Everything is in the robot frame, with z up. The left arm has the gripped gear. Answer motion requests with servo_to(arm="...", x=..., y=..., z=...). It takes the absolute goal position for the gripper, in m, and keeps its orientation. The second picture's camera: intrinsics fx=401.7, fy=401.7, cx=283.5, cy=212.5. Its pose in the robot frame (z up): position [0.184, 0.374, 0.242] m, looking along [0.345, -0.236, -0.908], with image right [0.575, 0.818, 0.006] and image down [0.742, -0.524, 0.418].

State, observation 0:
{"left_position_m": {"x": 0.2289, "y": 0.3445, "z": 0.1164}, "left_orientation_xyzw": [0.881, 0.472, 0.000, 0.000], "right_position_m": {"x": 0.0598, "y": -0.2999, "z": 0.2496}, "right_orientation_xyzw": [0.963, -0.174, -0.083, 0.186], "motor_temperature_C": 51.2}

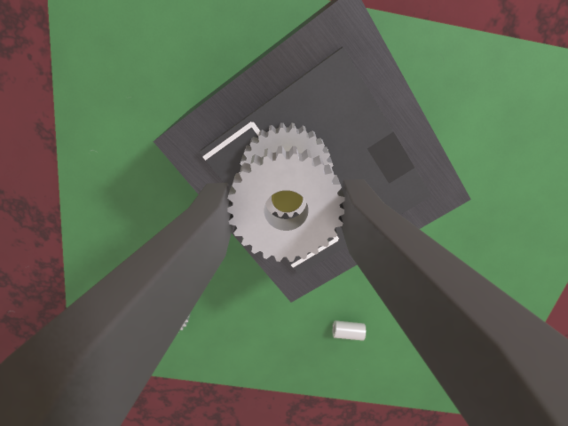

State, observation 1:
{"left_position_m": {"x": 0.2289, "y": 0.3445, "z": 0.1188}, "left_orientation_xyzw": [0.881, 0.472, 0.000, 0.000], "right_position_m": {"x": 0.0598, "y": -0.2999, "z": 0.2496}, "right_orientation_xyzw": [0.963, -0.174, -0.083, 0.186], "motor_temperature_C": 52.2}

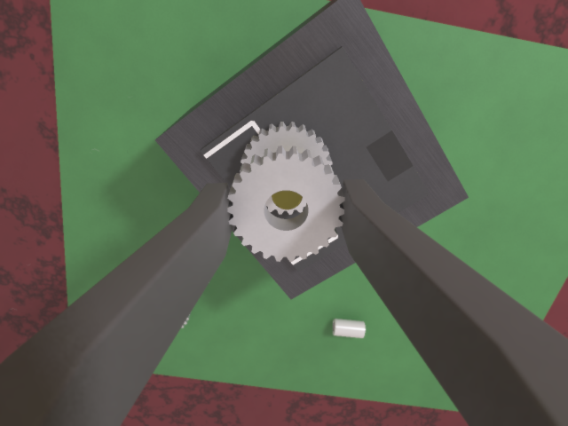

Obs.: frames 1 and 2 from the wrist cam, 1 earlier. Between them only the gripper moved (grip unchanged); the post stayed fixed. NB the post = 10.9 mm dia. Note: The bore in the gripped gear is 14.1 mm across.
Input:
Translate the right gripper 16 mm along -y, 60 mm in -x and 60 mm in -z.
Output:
servo_to(arm="right", x=-0.0002, y=-0.3159, z=0.1896)

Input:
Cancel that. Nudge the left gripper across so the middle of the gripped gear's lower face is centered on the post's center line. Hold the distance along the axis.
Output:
servo_to(arm="left", x=0.2296, y=0.3446, z=0.1188)
